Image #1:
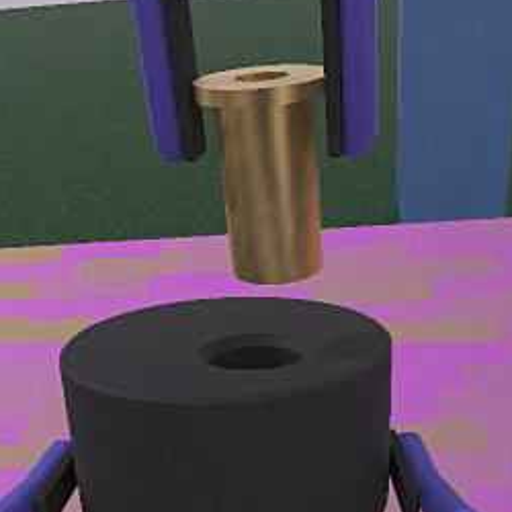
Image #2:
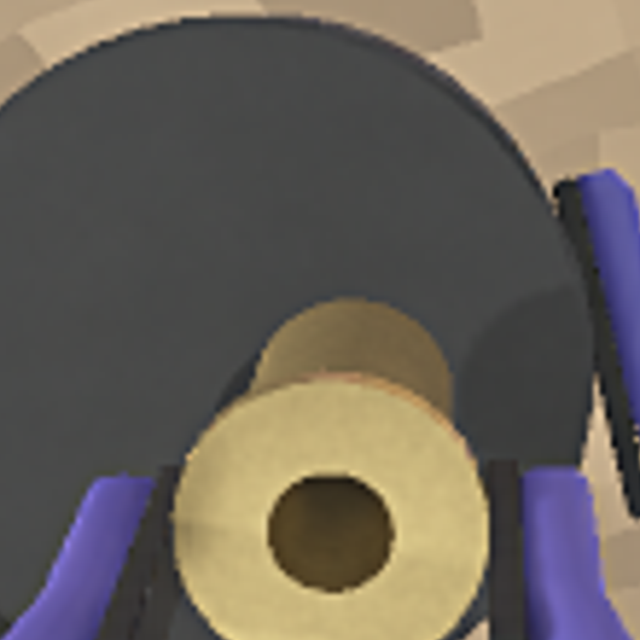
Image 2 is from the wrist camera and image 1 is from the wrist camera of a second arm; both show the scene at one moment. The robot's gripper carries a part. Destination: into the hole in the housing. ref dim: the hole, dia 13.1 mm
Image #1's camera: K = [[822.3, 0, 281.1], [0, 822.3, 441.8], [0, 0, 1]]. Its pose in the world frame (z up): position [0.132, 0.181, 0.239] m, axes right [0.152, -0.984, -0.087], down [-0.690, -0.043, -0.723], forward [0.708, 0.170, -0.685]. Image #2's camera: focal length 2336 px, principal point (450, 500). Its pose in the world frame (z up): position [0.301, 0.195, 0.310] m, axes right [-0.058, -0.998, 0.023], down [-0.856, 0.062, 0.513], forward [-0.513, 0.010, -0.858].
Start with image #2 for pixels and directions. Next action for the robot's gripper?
Swing the part's tail end 8° toward the top of the picture, pivoting on its tip. Move the part 0.0023 m left and 0.0054 m toward the bottom of the picture. Then slide it straight in.

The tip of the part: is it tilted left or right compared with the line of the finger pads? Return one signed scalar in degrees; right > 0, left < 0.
0

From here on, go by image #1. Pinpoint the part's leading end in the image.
(277, 267)

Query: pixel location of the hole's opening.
(255, 350)

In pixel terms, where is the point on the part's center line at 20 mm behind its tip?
(265, 116)

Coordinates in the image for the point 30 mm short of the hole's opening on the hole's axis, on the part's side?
(243, 120)

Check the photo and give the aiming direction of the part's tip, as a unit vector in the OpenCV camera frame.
[0.08, 0.84, 0.53]

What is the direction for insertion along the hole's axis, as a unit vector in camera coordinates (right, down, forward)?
[0.03, 0.91, 0.42]

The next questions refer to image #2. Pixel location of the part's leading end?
(353, 395)

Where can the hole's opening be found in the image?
(325, 448)

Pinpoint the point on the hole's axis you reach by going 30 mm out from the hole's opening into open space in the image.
(299, 547)

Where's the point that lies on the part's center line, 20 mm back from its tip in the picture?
(335, 503)

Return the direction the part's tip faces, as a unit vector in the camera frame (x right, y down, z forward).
[0.01, -0.34, 0.94]

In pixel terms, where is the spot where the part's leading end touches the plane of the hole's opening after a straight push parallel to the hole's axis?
(358, 370)

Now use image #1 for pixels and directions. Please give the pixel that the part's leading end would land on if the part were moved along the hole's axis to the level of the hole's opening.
(280, 339)

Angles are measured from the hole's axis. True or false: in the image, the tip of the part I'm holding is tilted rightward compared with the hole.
True

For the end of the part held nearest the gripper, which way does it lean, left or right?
left

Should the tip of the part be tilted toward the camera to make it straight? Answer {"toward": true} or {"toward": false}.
{"toward": true}

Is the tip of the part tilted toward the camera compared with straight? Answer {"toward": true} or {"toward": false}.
{"toward": false}
